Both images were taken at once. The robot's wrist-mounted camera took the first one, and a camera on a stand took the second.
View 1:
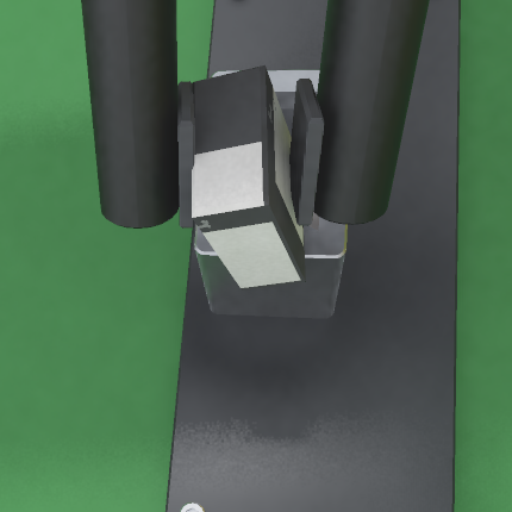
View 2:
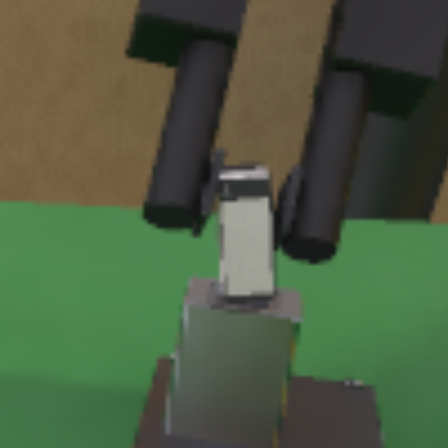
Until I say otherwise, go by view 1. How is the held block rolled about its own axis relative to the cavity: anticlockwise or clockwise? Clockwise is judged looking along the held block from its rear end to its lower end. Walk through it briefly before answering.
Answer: Across its lower end, its midline runs from [245, 233] to [300, 224]
Matched to the cavity, that would run from [245, 230] to [300, 226]
So it's rolled about 5° anticlockwise
=> anticlockwise

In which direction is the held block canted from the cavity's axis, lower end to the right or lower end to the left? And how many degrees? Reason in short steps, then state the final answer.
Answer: Lower end at [272, 228]
20 mm back along its center line: [240, 164]
If it were straight, that would be at [271, 162]
The difference has a component of 30.9 px to the left
At about 7.42 px/mm, that's 30.9 / 7.42 = 4.2 mm
Its rear end leans asin(4.2 / 20) = 12° that way, so its lower end points to the right
=> right, 12°

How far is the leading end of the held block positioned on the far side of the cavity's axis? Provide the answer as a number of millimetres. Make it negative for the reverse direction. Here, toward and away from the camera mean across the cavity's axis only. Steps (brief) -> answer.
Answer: View 1: lower end at [272, 228], cavity at [275, 159]
View 2: lower end at [247, 293], cavity at [243, 296]
Let g be the gap along the axis, d the offset away from view 1's camera, and s the offset to the right in view 1
s ≈ -0.6 mm
In view 1 it looks -10.6 mm out along the axis: 0.51 g + 0.86 d = -10.6
In view 2 it looks 0.7 mm out along the axis: 0.98 g + 0.17 d + 0.02 s = 0.7
Solving: g = 3.2 mm, d = -14.2 mm
=> -14.2

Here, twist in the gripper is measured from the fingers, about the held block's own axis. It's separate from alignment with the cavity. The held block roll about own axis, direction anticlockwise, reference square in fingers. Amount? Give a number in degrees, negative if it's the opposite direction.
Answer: -1

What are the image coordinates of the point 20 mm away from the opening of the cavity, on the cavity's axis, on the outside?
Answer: [274, 84]

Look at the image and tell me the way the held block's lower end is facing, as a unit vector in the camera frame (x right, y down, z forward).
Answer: [0.35, 0.24, 0.90]

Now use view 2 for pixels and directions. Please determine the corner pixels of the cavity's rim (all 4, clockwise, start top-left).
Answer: [218, 284], [271, 291], [270, 308], [215, 301]

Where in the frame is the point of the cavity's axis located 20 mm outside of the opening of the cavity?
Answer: [260, 206]

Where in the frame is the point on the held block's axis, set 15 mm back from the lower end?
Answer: [244, 223]

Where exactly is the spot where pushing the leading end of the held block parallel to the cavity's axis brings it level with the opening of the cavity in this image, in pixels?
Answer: [244, 308]

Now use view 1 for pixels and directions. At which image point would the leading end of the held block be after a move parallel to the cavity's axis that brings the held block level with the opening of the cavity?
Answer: [272, 237]

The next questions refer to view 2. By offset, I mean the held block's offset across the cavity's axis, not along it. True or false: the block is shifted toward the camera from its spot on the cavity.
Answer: True

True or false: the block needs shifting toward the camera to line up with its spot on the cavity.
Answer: False
